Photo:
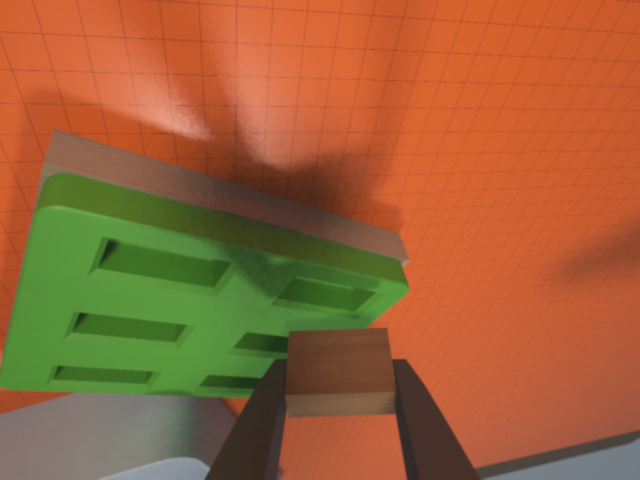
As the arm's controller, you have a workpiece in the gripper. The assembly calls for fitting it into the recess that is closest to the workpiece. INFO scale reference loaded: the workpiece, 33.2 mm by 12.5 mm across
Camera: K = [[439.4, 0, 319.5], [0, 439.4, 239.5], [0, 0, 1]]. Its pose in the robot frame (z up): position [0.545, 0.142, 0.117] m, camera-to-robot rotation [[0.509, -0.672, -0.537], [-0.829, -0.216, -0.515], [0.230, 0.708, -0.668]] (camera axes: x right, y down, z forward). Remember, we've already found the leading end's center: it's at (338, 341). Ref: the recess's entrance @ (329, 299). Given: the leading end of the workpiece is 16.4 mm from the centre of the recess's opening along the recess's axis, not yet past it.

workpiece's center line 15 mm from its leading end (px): (340, 378)
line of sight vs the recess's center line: 60°
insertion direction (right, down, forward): [-0.18, -0.76, 0.62]
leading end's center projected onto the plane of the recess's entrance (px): (328, 300)
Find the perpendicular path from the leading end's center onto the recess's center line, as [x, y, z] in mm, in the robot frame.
[0.9, 0.4, 0.1]
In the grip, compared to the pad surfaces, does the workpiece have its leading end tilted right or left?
left
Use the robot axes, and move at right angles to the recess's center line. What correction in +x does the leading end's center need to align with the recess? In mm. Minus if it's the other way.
0.9
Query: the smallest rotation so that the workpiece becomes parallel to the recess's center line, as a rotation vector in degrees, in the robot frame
[15, -5, 1]
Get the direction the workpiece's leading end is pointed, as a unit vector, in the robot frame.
[0.00, -0.26, -0.96]
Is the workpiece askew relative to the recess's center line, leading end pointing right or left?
right
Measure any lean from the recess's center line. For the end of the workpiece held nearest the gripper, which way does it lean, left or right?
left
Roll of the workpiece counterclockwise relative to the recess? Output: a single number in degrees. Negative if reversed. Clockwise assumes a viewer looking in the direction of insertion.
34
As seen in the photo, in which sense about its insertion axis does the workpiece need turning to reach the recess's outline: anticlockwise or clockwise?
clockwise
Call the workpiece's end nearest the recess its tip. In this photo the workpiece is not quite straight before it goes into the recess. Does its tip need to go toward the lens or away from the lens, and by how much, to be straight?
Toward the lens, 14°
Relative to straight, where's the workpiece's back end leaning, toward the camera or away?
It's leaning toward the camera.
